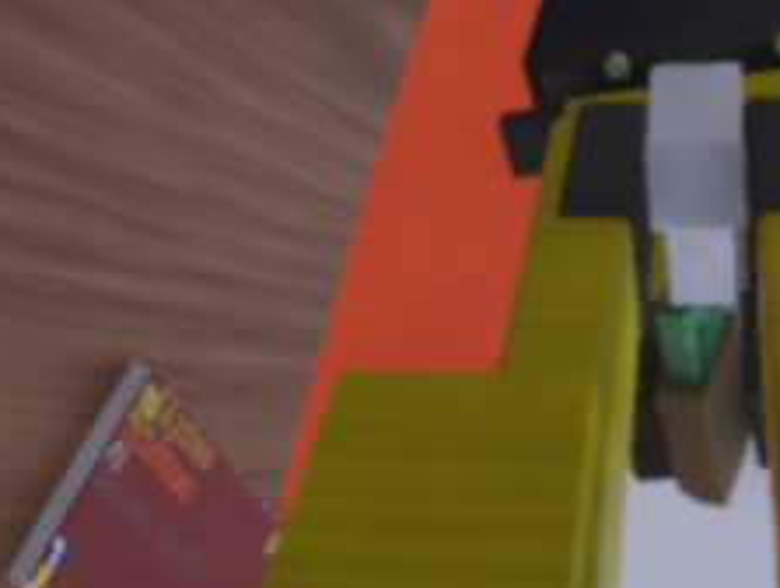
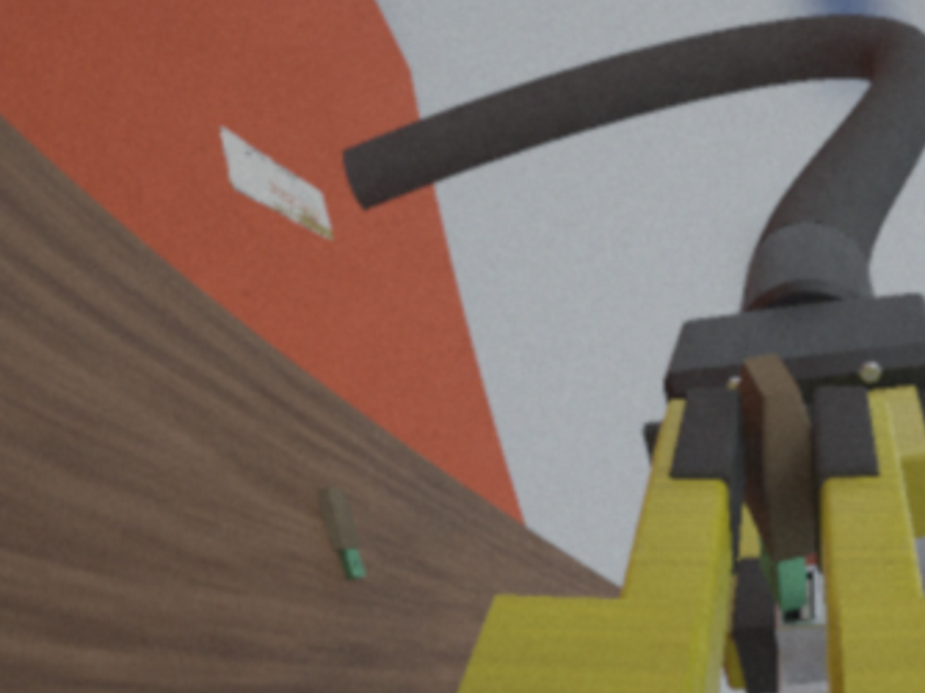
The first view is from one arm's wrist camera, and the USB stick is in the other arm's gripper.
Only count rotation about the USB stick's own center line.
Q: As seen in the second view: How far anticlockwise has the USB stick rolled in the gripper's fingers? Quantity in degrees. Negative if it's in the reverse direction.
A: 17

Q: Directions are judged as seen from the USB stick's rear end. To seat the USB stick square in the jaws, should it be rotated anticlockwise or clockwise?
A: clockwise

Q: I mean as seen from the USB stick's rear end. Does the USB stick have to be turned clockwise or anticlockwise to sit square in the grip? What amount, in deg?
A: 17° clockwise
